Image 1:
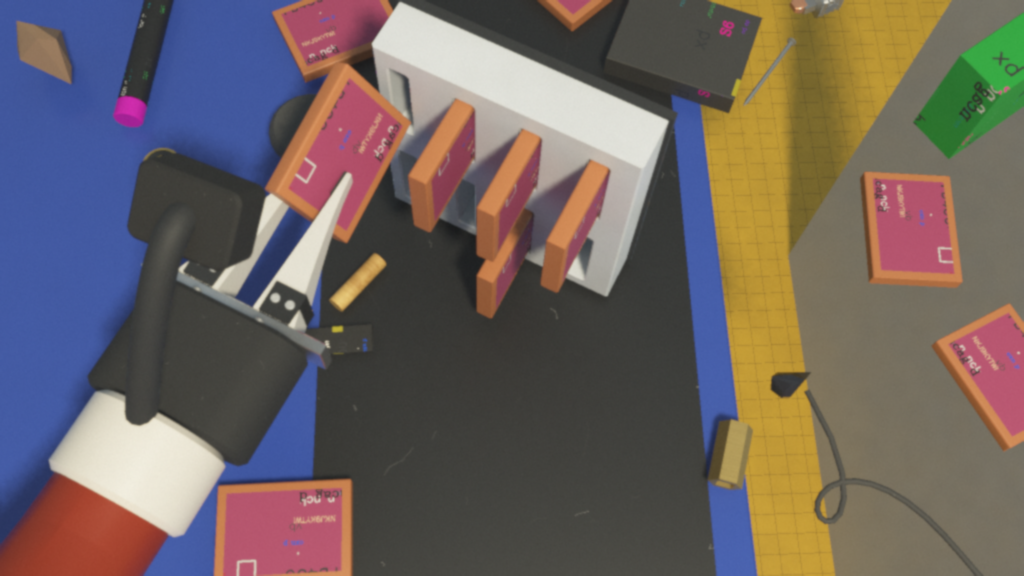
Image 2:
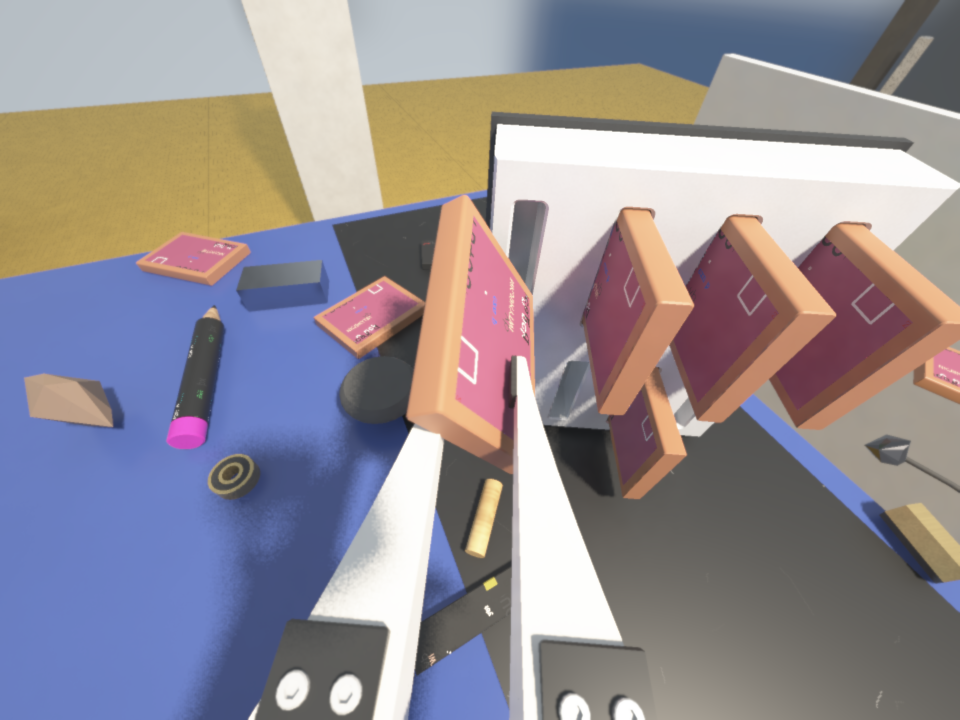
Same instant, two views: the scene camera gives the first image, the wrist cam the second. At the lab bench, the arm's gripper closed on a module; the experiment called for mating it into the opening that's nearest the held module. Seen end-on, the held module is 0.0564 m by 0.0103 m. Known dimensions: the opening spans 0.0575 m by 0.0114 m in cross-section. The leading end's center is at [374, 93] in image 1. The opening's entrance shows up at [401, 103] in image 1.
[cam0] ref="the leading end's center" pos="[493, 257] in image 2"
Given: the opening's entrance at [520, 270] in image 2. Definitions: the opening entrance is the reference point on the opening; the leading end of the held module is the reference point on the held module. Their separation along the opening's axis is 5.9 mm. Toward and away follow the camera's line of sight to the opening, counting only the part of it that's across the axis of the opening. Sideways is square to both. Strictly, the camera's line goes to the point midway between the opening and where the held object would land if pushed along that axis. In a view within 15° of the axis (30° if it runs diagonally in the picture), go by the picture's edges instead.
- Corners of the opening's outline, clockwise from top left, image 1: [387, 68], [407, 77], [413, 135], [395, 126]
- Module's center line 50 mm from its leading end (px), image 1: [329, 175]
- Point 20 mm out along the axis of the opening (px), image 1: [382, 132]
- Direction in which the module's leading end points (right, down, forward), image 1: [0.44, -0.88, 0.19]
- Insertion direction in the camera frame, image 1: [0.45, -0.82, 0.36]
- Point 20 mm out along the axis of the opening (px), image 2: [521, 302]
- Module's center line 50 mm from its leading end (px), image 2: [487, 372]
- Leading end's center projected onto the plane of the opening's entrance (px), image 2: [493, 248]
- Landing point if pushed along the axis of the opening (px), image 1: [380, 84]
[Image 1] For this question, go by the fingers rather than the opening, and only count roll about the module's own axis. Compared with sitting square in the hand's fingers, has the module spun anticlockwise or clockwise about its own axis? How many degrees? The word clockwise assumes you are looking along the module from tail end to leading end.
Anticlockwise, 31.0 deg
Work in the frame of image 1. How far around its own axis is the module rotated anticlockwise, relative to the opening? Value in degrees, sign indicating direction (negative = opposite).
31.0
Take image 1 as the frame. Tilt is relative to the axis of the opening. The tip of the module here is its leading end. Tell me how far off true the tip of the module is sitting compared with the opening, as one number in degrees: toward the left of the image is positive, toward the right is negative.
4.1°
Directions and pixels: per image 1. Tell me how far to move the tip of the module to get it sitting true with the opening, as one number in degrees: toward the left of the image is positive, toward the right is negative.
-4.1°
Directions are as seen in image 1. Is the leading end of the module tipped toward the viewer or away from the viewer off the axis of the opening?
Toward
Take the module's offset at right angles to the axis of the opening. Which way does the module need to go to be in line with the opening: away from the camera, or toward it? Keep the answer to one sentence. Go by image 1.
It needs to go away from the camera.
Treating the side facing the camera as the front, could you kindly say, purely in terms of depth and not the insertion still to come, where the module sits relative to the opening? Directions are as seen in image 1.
In front of it
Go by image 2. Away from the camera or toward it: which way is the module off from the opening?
toward
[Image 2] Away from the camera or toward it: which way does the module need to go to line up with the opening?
away
